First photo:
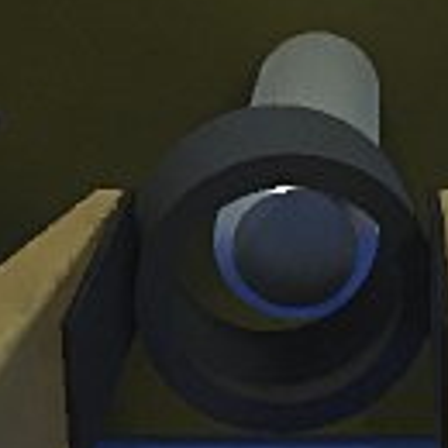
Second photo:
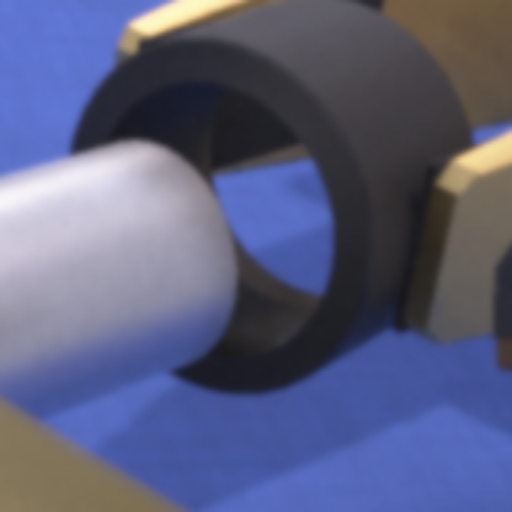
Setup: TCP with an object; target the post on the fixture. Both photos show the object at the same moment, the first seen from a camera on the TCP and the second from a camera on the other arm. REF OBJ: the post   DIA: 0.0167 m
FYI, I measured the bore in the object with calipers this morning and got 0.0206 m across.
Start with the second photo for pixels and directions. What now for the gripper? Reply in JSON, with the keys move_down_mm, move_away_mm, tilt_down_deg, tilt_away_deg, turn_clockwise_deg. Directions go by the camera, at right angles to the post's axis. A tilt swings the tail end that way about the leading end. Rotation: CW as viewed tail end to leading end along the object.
{"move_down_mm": 0.9, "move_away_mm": 2.9, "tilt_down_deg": 4, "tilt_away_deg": -7, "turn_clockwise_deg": 0}
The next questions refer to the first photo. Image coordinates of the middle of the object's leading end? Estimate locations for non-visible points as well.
[274, 234]
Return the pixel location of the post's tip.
[295, 249]
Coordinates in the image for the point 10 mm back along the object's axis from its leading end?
[282, 273]
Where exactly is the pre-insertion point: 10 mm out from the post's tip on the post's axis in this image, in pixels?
[289, 288]
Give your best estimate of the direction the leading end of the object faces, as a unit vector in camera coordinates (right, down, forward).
[-0.14, -0.28, 0.95]
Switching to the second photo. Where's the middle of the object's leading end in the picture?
[209, 222]
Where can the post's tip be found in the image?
[167, 249]
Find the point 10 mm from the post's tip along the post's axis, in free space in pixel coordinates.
[257, 218]
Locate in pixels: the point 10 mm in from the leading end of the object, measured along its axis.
[282, 187]
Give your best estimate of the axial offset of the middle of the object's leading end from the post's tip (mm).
2.0 mm
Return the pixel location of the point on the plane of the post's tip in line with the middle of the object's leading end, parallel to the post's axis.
[191, 228]
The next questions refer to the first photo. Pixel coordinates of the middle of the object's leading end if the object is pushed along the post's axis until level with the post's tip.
[276, 227]
